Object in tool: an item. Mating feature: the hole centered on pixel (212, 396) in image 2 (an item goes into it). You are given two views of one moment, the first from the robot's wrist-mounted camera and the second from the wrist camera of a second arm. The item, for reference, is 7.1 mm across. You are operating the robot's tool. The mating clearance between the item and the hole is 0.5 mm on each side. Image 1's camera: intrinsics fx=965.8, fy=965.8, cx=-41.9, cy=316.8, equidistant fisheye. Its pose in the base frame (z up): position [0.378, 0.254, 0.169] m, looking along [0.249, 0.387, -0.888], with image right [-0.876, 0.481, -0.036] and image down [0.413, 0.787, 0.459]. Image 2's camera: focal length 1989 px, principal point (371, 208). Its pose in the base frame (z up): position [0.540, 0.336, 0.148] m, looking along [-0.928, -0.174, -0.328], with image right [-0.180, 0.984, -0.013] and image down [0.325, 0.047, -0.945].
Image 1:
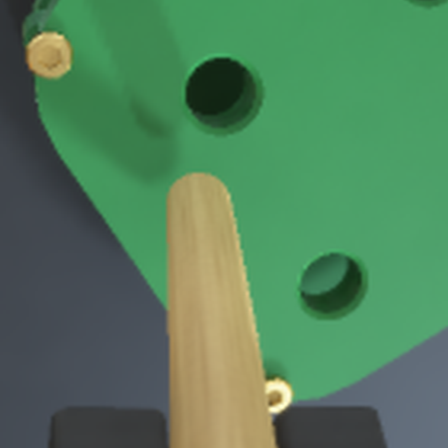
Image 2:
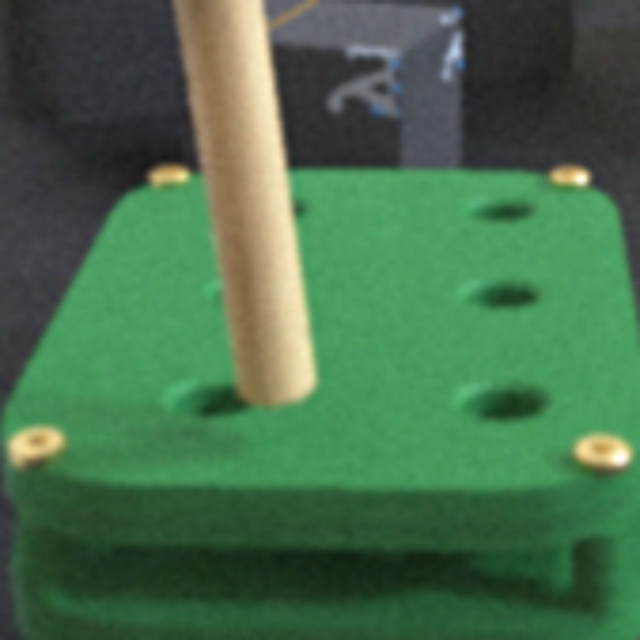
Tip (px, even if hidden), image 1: (198, 202)
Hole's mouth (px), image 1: (222, 94)
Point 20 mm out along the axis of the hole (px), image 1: (269, 149)
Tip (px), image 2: (277, 389)
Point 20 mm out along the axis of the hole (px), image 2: (204, 203)
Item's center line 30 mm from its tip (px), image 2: (231, 92)
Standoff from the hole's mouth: 4.8 mm
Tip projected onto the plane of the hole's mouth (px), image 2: (278, 436)
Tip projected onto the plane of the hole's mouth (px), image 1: (190, 187)
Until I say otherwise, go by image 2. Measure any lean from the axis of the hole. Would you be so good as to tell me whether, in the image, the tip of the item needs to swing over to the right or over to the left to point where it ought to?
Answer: It needs to swing 6° over to the left.
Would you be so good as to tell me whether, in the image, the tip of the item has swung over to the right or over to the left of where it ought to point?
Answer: It has swung 6° over to the right.
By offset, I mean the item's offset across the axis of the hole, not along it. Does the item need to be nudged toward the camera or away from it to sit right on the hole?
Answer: Away from it
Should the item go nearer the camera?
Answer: No
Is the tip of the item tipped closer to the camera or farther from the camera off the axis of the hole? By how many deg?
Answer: Farther, 6°
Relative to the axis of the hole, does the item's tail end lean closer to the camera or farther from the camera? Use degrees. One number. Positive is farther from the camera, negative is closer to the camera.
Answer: -6
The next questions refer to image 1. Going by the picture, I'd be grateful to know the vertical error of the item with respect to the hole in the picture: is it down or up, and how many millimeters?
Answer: Down, 11.0 mm
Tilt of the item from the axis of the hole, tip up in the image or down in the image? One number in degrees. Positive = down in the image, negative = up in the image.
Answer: 0
